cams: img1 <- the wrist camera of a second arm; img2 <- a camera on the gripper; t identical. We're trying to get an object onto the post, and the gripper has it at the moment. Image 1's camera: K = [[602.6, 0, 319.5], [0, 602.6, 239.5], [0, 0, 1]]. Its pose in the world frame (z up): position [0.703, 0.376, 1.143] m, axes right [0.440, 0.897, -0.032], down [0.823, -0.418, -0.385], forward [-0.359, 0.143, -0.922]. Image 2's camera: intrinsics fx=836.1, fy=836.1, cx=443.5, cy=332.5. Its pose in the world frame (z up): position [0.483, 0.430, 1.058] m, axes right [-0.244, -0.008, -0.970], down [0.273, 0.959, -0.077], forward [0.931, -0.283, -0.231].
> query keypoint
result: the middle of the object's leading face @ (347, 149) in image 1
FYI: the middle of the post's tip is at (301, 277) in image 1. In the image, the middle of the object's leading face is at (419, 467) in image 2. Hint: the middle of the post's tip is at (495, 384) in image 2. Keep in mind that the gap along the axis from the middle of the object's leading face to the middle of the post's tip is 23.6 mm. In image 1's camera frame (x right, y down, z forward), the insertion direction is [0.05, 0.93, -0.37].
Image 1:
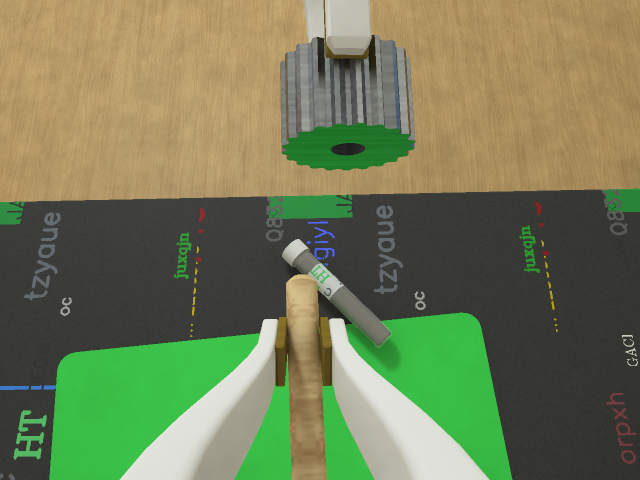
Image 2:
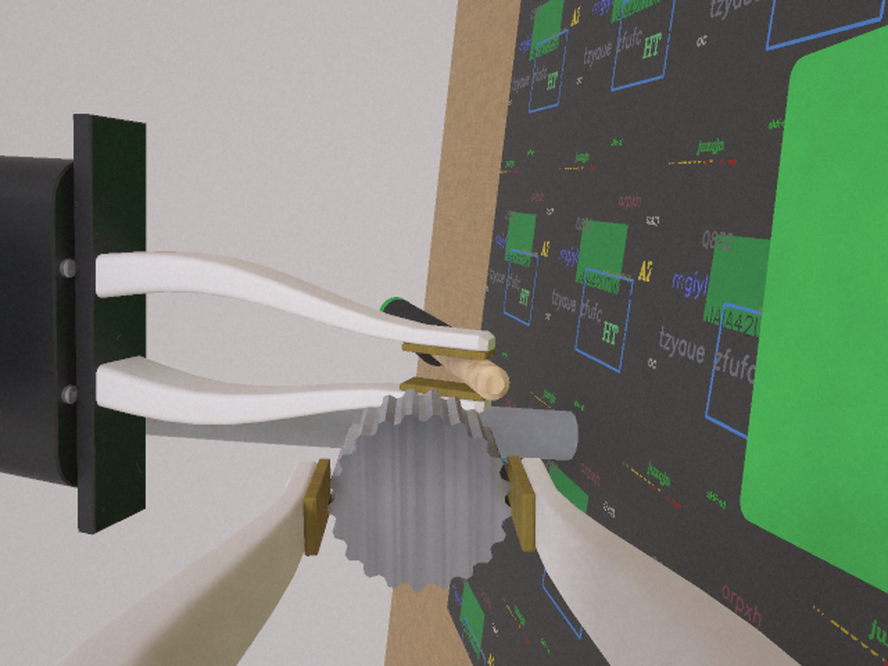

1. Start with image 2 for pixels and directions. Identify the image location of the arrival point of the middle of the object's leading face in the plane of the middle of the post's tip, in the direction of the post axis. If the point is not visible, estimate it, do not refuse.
(400, 436)
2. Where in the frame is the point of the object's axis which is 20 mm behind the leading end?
(420, 503)
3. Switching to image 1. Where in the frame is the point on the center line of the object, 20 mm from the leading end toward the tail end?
(344, 69)
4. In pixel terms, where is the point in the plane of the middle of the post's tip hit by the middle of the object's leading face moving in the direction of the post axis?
(355, 244)
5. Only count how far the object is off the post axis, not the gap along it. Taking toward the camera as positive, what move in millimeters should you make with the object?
-20 mm
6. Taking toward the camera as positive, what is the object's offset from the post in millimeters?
20 mm
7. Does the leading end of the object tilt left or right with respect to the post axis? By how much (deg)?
left, 1°
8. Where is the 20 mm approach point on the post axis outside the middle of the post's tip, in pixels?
(298, 203)
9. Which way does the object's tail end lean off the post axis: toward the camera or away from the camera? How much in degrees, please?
toward, 10°
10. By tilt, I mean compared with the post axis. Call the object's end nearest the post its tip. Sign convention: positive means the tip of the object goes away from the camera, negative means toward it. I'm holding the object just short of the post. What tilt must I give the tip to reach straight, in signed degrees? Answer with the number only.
-10
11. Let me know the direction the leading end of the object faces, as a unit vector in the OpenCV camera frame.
[0.03, 0.98, -0.21]
